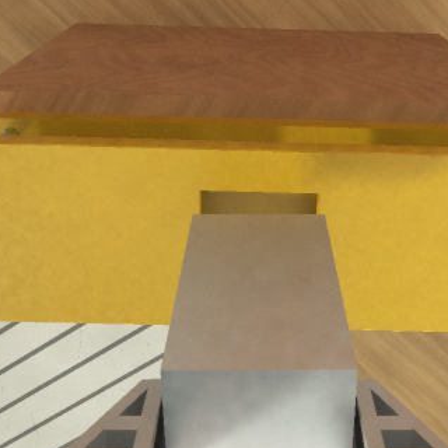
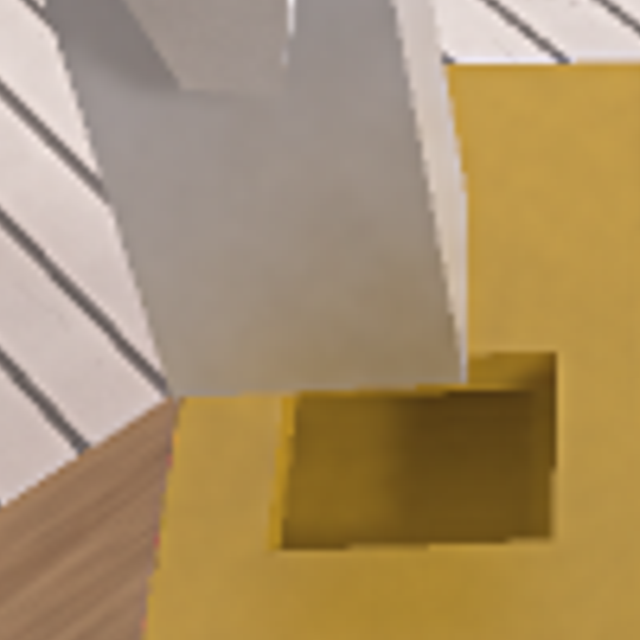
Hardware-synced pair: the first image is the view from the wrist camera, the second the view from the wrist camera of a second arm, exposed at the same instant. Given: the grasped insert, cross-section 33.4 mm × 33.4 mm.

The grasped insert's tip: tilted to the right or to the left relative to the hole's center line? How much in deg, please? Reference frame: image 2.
0 degrees

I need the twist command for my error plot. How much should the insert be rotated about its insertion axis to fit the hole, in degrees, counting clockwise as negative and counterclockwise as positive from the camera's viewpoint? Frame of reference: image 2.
-2°

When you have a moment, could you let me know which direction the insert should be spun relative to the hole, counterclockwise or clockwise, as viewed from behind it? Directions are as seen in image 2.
Clockwise
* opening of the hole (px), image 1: [258, 244]
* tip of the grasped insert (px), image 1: [258, 270]
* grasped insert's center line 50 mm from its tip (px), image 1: [259, 421]
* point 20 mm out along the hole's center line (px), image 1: [258, 282]
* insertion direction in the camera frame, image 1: [0.00, -0.35, 0.94]
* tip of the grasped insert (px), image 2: [325, 296]
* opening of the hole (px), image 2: [416, 447]
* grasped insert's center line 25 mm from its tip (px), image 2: [281, 116]
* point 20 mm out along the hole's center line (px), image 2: [390, 324]
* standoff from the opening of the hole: 25 mm
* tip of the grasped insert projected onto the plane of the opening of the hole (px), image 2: [362, 450]
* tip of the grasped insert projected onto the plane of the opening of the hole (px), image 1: [258, 224]
